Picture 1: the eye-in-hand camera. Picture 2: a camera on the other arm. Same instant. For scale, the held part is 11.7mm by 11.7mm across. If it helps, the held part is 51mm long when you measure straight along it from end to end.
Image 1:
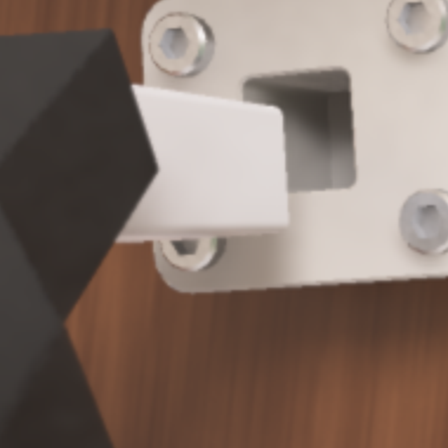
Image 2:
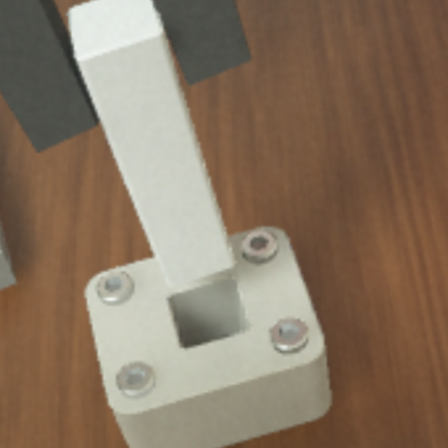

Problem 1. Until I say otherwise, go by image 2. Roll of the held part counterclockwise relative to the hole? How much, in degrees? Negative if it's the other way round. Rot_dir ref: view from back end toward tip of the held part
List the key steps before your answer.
Across its tip, its midline runs from [164, 262] to [226, 242]
Matched to the hole, that would run from [164, 262] to [226, 242]
So it's rolled about 0°
Answer: 0
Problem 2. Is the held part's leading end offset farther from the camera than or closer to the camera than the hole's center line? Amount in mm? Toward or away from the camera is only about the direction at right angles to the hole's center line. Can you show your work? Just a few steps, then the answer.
Image 2: tip at [195, 252], hole at [208, 311]
Image 1: tip at [229, 173], hole at [296, 132]
Let g be the gap along the axis, d the offset away from image 2's camera, and s the offset to the right in image 2
s ≈ 0.4 mm
In image 2 it looks 10.1 mm out along the axis: 0.6 g + 0.8 d = 10.1
In image 1 it looks 4.4 mm across the axis (down is positive): 0.99 d + 0.15 s = 4.4
Solving: g = 11.0 mm, d = 4.4 mm
Answer: Farther, 4.4 mm
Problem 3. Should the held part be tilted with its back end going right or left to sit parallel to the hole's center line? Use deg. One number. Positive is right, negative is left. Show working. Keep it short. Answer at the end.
Tip at [195, 252]
50 mm back along its center line: [115, 23]
If it were straight, that would be at [139, 16]
The difference has a component of 25.5 px left
At about 7.66 px/mm, that's 25.5 / 7.66 = 3.3 mm
Its back end leans asin(3.3 / 50) = 4° that way, so its tip points right
Answer: 4
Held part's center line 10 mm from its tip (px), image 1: [164, 170]
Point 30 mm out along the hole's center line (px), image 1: [83, 111]
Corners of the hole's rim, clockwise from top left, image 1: [239, 78], [347, 68], [354, 187], [246, 196]
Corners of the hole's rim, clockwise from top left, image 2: [167, 294], [233, 275], [250, 329], [181, 349]
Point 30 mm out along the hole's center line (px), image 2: [178, 194]
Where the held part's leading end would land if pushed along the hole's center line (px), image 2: [205, 291]
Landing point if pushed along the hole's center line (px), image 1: [294, 176]
